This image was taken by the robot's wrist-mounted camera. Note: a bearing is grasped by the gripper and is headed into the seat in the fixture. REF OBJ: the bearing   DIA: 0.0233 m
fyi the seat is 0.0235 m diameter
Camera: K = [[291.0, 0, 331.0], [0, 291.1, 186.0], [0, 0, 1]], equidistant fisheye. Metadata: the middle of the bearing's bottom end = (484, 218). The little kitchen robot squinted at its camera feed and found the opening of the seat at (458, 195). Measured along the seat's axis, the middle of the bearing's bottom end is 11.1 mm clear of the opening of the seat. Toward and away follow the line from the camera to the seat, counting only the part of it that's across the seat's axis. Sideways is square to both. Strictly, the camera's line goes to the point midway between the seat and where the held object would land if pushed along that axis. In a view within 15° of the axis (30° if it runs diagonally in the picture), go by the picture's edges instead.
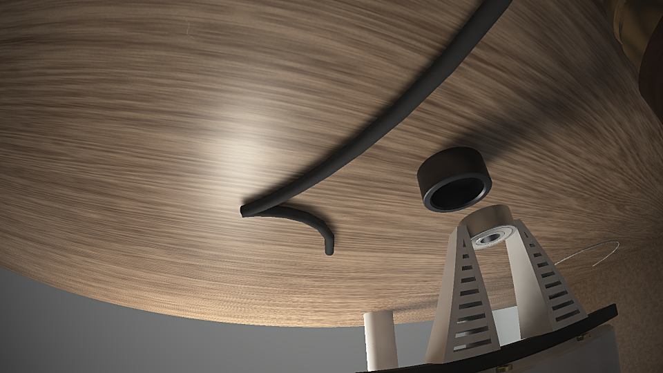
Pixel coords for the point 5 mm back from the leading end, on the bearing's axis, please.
(487, 229)

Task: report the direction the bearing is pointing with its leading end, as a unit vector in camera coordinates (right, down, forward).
[-0.07, -0.83, 0.55]

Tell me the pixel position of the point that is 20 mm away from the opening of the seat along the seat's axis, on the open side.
(471, 239)

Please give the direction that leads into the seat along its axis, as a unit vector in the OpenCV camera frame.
[-0.05, -0.83, 0.55]

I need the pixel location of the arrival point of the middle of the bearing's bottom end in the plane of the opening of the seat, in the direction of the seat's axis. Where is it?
(476, 195)

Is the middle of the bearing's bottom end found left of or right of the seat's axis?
right

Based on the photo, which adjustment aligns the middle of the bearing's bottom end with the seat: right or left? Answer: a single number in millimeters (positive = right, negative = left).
-7

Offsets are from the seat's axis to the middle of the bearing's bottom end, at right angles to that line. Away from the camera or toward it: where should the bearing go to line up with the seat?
Toward it

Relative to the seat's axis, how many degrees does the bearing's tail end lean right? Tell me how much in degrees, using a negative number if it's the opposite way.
+1

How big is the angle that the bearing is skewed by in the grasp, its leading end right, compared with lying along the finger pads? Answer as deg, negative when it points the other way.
-1
